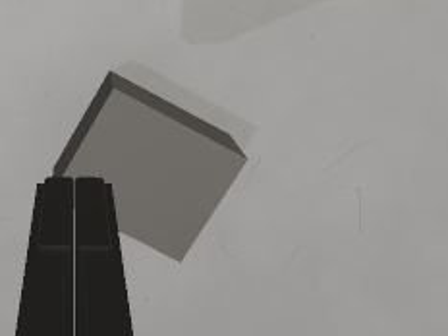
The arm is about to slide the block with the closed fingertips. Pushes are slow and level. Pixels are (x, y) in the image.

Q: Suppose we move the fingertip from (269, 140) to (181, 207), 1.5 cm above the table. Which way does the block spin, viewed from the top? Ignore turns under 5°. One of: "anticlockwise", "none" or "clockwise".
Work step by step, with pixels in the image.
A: In the image, it goes mostly left.
The center of mass is at (144, 163).
The push's line passes below the center of mass.
Pushing left, below the center of mass, turns it clockwise.
Answer: clockwise
